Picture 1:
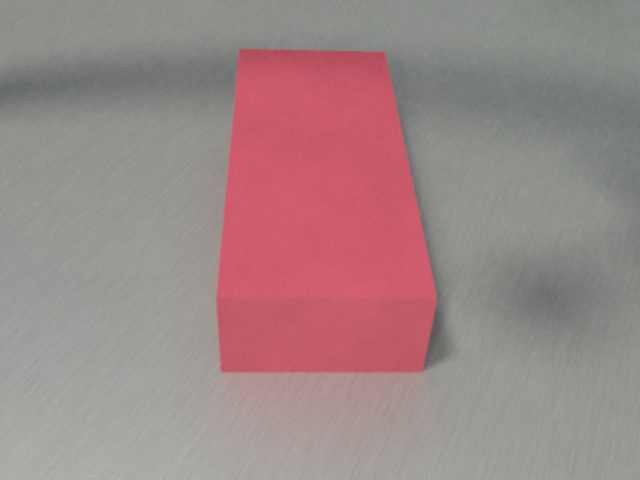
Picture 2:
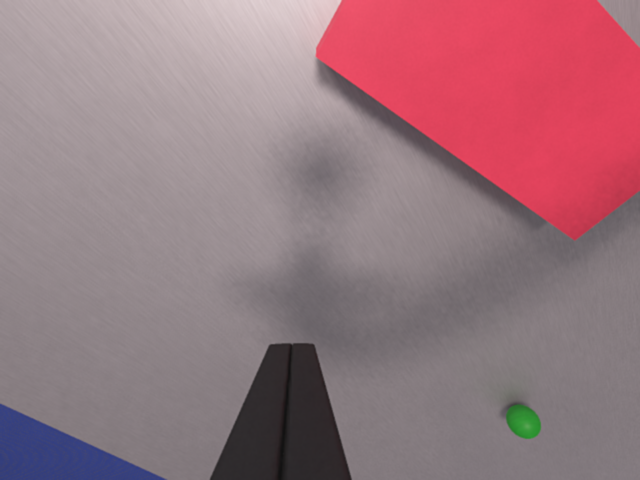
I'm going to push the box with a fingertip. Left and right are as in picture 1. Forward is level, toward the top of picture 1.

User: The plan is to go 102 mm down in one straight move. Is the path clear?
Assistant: Yes.
